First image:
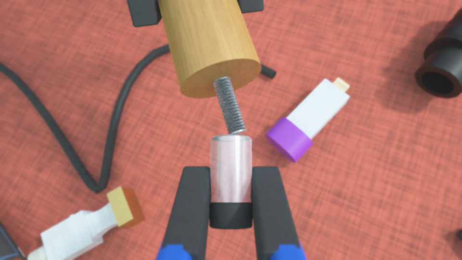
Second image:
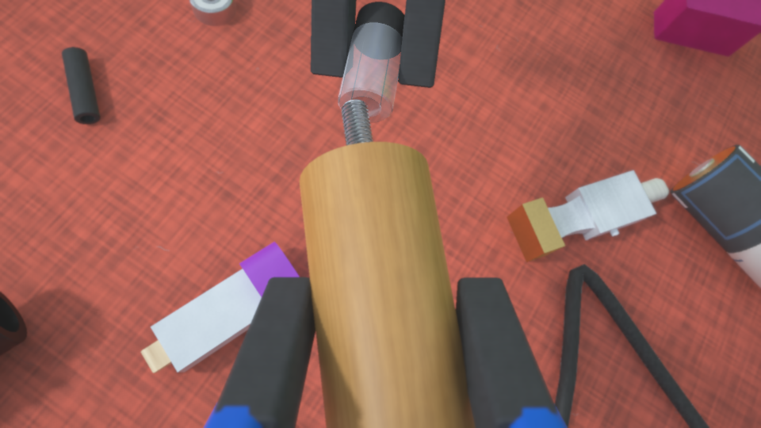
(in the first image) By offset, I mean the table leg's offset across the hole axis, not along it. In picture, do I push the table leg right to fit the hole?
No

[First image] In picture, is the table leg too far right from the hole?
Yes

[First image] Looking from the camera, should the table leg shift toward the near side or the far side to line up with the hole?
Far side

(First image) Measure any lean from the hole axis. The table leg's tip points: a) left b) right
b
